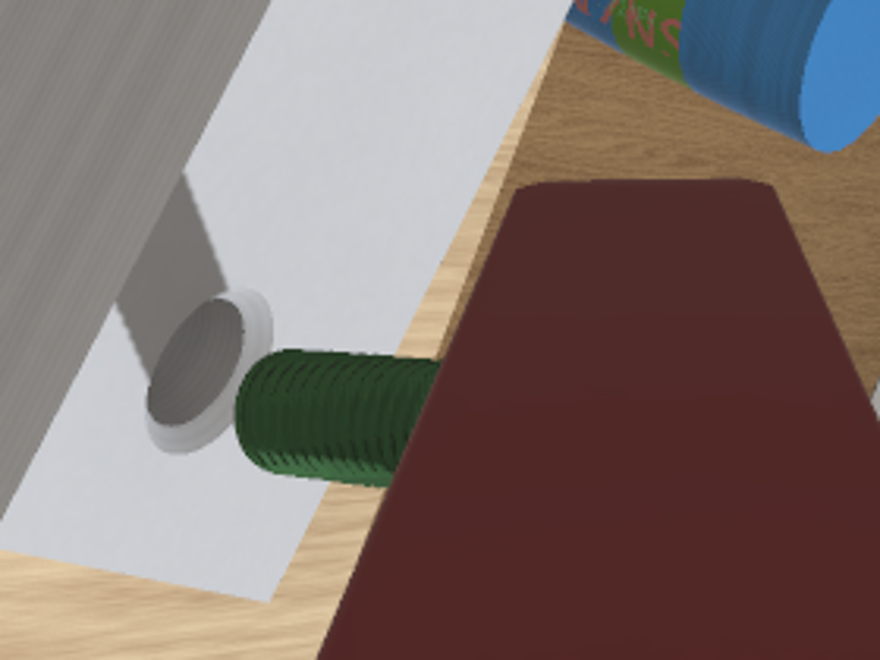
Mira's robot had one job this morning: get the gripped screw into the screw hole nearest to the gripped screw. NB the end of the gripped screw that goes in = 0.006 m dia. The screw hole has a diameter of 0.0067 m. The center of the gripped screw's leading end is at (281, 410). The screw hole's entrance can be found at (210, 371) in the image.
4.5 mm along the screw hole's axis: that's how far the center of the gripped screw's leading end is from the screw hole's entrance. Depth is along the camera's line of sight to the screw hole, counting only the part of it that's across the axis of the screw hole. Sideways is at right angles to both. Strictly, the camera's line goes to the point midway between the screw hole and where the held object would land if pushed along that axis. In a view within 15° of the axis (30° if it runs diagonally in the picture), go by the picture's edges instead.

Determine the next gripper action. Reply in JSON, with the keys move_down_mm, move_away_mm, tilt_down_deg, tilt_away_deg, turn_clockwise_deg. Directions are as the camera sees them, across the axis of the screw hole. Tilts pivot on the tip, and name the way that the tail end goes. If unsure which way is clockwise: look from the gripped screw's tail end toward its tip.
{"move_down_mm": 0.0, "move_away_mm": -0.1, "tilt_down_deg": 14, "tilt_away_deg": 22, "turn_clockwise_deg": 0}

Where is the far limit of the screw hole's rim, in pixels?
(243, 390)

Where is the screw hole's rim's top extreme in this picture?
(246, 310)

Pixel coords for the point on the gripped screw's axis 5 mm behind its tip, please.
(348, 417)

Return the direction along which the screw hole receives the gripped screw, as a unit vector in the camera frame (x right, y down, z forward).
[-0.81, -0.33, 0.49]

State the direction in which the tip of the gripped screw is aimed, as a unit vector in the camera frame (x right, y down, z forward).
[-0.72, 0.06, 0.69]

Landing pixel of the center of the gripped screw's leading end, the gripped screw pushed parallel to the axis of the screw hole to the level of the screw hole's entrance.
(212, 371)

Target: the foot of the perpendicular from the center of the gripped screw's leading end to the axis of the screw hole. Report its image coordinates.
(279, 410)

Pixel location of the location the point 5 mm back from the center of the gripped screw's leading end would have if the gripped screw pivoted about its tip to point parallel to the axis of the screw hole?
(360, 456)
